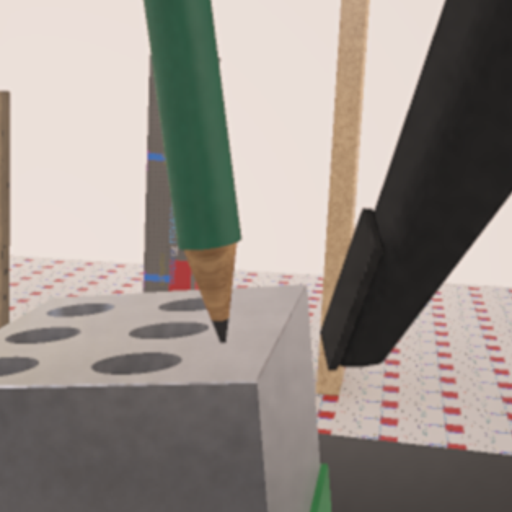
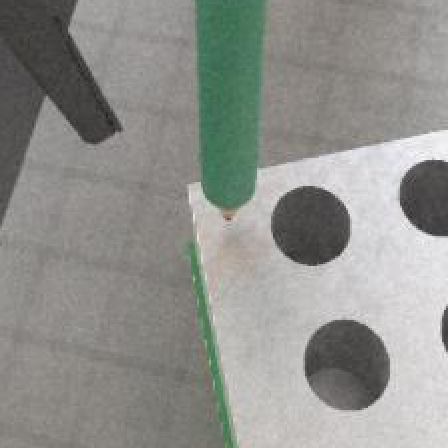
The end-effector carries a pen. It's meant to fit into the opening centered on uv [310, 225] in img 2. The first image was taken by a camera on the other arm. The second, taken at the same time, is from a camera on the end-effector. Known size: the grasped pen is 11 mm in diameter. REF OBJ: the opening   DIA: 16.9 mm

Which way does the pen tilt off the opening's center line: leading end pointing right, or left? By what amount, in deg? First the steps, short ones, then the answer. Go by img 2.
Leading end at (228, 218)
50 mm back along its center line: (229, 106)
If it were straight, that would be at (223, 124)
The difference has a component of 5.0 px right
At about 5.73 px/mm, that's 5.0 / 5.73 = 0.9 mm
Its back end leans asin(0.9 / 50) = 1° that way, so its leading end points left
=> 1° left

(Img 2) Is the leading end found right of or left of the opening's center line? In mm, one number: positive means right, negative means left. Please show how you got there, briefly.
Leading end at (228, 218), opening at (310, 225)
Gap along the axis ≈ 4.2 mm
Pushed straight in, it lands at (228, 224)
Its miss has a component of 82.3 px left
Scale that way ≈ 4.74 px/mm
Offset = 82.3 / 4.74 = 17.4 mm
=> -17.4

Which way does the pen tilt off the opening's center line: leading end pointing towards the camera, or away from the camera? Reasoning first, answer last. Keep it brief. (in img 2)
If it were straight, the pen would be seen about 18° from end-on
It's seen about 22° from end-on
Its back end leans 22 - 18 = 4° away from the camera, so its leading end points towards the camera
=> towards
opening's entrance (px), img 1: (136, 363)
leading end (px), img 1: (223, 342)
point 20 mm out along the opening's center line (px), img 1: (125, 256)
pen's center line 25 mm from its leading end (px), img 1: (204, 202)
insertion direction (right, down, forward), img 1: [0.11, 0.98, 0.15]
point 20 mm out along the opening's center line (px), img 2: (315, 192)
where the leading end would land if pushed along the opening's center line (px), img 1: (225, 365)

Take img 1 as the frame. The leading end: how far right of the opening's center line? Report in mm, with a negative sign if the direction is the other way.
+15.8

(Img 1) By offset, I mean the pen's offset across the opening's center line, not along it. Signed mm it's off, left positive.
-15.8 mm
